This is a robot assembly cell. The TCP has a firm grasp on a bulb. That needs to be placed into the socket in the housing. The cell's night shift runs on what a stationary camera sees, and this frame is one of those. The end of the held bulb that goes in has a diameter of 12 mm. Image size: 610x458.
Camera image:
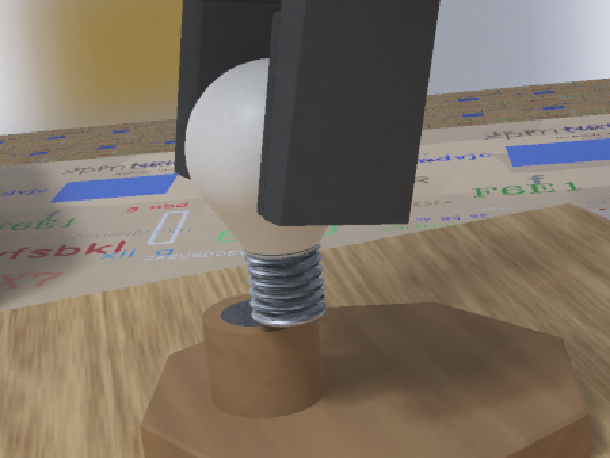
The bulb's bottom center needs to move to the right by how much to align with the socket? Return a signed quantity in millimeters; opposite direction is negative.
-4.7
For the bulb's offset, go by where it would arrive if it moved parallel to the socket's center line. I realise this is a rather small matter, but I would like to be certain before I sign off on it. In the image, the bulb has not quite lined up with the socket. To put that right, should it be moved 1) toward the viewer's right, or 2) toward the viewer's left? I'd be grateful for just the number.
2
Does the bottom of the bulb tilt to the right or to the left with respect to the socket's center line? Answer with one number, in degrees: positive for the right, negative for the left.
0.0
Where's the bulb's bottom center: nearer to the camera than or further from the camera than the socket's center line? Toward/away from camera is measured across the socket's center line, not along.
nearer
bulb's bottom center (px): x=288, y=314
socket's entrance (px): x=258, y=311
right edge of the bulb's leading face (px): x=325, y=310
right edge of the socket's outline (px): x=297, y=308
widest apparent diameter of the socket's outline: 77 px
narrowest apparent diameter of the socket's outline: 27 px
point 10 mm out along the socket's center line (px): x=252, y=254
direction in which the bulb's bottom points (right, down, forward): [0.14, 0.95, 0.28]
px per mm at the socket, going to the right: 6.1
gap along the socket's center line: 1.9 mm
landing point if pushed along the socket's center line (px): x=290, y=325
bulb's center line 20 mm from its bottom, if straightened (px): x=276, y=192
